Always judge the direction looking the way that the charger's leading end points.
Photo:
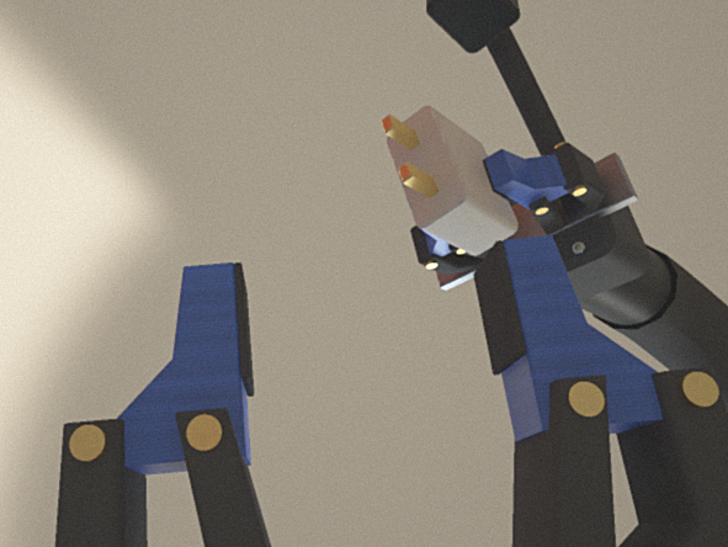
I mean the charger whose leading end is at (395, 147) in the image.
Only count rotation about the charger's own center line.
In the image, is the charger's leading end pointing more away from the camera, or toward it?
toward
